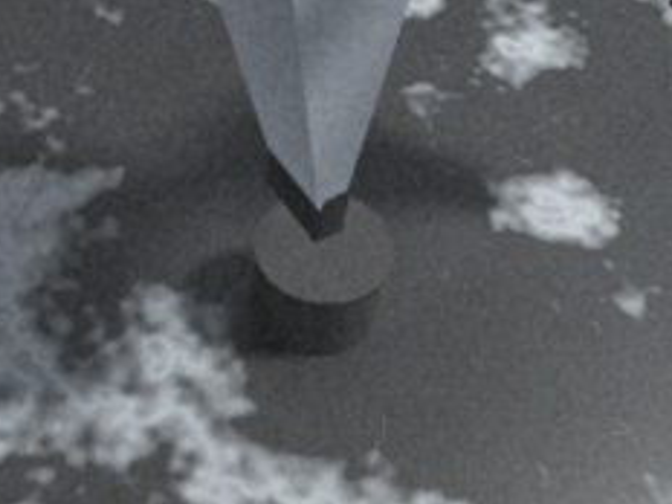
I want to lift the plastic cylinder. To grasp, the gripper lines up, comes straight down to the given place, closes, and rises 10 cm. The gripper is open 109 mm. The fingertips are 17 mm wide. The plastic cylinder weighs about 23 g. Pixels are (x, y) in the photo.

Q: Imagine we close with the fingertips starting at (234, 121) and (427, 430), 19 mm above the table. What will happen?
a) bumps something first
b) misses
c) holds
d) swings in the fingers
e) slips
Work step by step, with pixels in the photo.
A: Way in: clear.
The fingers overlap it by 6 mm from their tips.
Width at the pads: 35 mm
Once gripped, the pads press on it head-on.
Weight: about 23 g
Center of mass: (318, 274), 0 mm horizontally from the middle of where it's gripped
The pads can hold that.
Answer: c
